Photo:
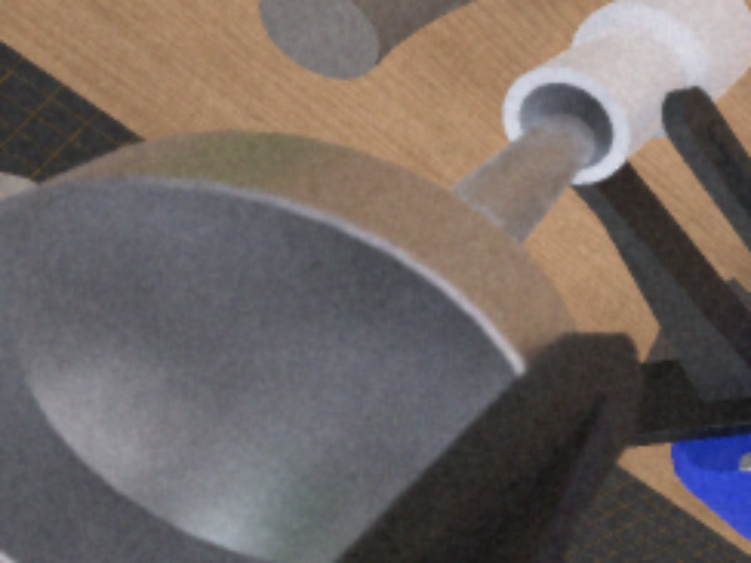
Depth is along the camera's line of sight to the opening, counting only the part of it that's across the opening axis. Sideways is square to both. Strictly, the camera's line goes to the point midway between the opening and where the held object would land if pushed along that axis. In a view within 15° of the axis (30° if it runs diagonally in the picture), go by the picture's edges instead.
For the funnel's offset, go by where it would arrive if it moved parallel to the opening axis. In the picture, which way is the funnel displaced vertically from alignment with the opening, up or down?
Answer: Down

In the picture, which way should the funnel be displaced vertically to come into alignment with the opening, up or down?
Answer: Up

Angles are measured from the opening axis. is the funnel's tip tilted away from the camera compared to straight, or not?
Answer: yes

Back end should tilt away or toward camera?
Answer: away
